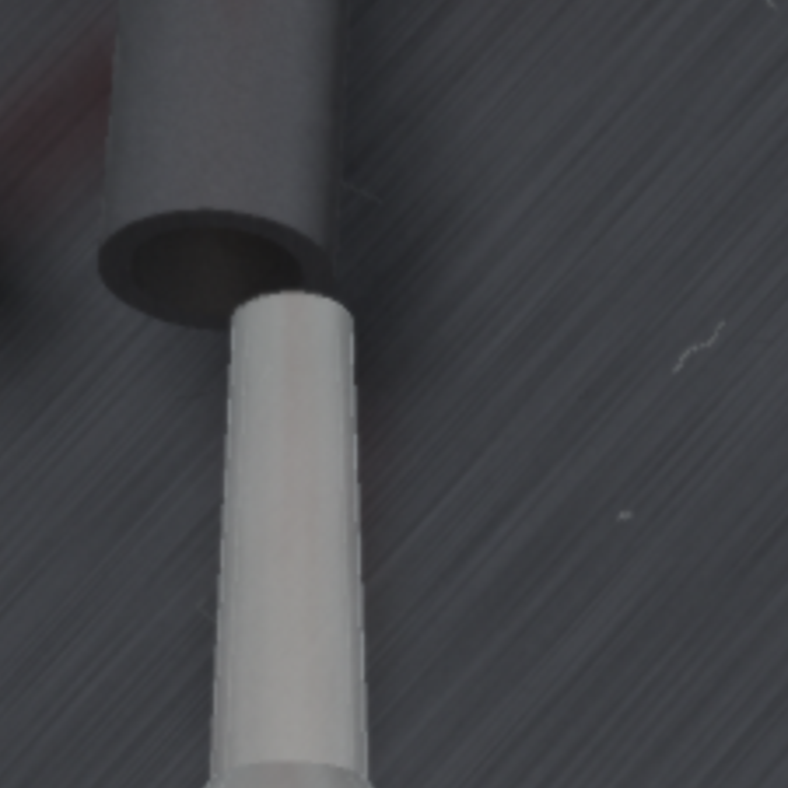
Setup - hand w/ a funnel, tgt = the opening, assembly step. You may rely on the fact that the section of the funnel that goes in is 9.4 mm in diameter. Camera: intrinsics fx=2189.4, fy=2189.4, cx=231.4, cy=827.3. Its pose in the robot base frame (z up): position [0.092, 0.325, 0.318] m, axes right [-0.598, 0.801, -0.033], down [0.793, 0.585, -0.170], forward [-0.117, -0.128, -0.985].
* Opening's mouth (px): [216, 273]
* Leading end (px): [292, 322]
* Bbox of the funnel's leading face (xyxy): [232, 293, 351, 350]
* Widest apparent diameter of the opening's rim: 175 px
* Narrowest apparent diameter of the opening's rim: 88 px
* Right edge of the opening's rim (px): [303, 278]
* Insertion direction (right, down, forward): [0.06, -0.96, 0.26]
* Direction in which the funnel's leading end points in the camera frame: [0.01, -0.96, 0.26]
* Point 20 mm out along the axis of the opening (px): [197, 548]
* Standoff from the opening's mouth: 8.5 mm
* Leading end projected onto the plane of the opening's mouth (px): [299, 201]
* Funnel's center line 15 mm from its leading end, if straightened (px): [279, 546]

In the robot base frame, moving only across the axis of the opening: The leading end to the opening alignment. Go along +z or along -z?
-z

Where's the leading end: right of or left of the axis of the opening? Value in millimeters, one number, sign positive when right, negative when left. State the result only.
5.1

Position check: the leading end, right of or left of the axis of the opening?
Right

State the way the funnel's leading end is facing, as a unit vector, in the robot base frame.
[-0.80, -0.59, -0.10]

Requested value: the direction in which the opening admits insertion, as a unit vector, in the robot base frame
[-0.83, -0.55, -0.10]

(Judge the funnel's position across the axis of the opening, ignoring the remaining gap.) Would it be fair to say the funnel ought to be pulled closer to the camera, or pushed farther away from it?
pushed

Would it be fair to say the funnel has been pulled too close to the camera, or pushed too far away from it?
pulled

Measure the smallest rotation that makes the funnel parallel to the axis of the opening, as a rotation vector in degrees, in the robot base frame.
[0, 0, -3]
